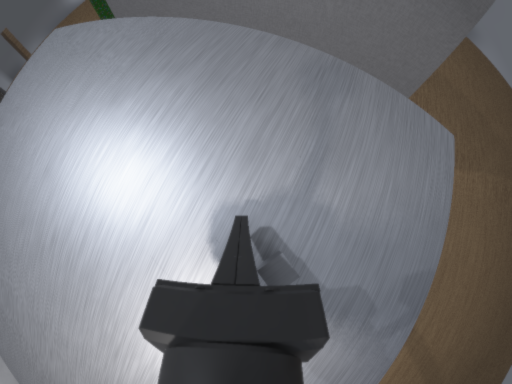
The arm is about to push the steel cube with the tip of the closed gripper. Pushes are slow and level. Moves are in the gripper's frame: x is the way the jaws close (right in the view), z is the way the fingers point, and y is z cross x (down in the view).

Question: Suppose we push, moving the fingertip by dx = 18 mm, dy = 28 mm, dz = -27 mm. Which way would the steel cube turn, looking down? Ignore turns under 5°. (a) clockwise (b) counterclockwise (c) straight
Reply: b
